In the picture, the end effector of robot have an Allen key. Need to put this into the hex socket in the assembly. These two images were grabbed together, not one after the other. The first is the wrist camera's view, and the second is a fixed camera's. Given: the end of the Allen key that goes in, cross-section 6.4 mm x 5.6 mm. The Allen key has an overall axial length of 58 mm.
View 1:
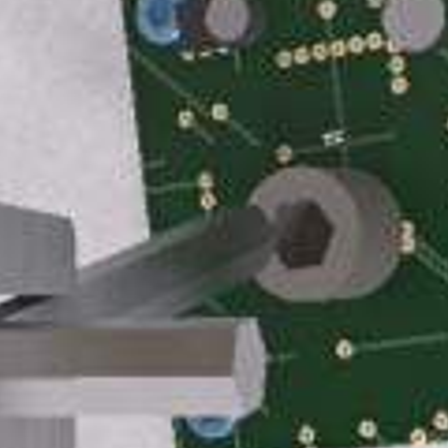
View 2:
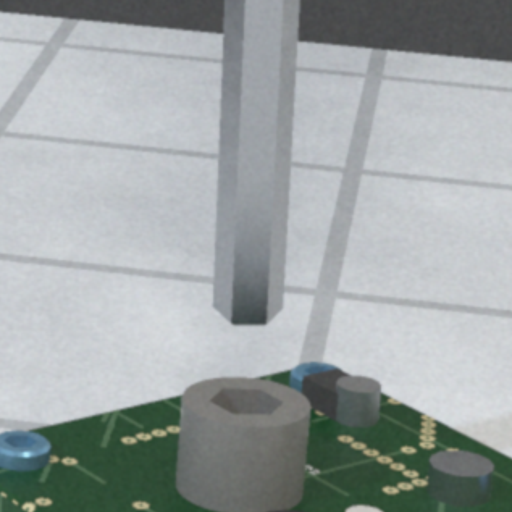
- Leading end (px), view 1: (245, 237)
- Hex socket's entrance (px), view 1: (300, 234)
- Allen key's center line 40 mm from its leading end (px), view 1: (59, 325)
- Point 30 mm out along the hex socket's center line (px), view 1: (120, 237)
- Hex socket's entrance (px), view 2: (246, 401)
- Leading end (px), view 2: (247, 310)
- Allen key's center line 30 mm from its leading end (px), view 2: (261, 17)
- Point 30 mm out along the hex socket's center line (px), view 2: (272, 88)
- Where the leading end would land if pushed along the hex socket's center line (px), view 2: (240, 399)
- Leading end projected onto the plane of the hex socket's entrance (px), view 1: (293, 236)
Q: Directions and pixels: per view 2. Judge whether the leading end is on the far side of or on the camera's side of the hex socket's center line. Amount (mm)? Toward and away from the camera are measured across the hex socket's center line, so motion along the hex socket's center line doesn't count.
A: Far side, 0.4 mm
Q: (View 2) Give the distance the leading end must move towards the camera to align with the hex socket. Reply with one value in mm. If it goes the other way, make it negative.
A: 0.4
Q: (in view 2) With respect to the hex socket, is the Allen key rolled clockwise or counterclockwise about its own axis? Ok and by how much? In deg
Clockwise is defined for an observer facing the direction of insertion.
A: Clockwise, 7.1°
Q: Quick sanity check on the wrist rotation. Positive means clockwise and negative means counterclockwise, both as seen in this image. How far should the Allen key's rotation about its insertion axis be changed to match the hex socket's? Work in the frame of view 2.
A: -7.1°
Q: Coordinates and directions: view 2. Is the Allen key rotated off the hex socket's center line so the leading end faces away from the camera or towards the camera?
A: Away
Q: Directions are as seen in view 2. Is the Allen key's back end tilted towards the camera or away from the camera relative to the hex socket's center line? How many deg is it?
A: Towards, 12.6°
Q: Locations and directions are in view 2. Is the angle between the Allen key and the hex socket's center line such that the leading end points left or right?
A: Right
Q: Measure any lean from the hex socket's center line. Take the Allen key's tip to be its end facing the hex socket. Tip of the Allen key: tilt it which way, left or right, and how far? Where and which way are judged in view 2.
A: 1.7° to the left
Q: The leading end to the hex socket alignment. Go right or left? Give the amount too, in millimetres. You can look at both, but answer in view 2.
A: Right, 0.6 mm
